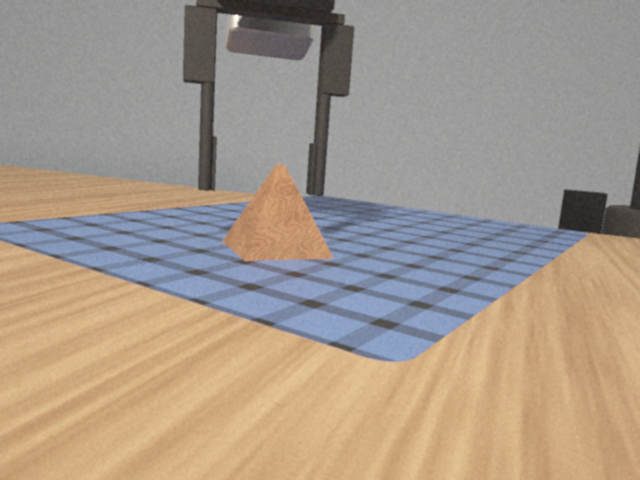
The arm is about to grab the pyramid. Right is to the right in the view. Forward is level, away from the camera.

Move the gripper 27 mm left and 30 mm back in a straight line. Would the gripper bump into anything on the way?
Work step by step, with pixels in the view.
Path of the gripper's tip: (262, 192) to (211, 194)
Height above the table: 32 mm to 32 mm
After 22 mm, a finger hits the pyramid at (290, 195).
Answer: Yes.
